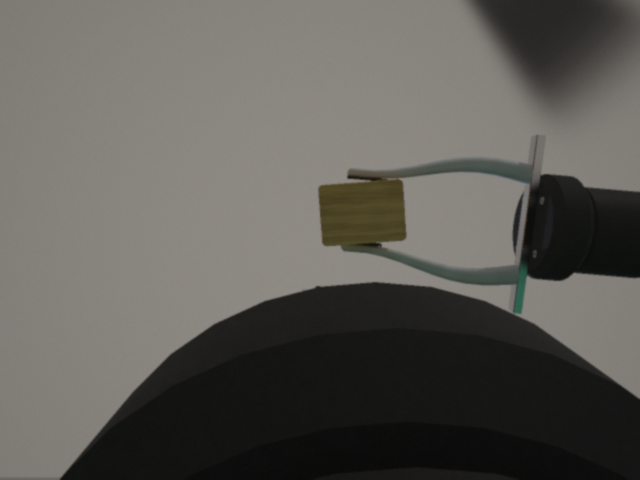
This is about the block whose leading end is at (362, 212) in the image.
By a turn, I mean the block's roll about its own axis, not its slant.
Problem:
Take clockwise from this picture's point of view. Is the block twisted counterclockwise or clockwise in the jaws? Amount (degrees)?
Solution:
Counterclockwise, 9°
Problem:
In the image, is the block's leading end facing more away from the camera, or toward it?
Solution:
Toward
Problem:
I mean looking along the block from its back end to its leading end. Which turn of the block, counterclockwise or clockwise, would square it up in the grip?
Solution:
Counterclockwise
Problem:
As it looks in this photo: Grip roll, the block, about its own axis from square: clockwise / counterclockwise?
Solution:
Counterclockwise
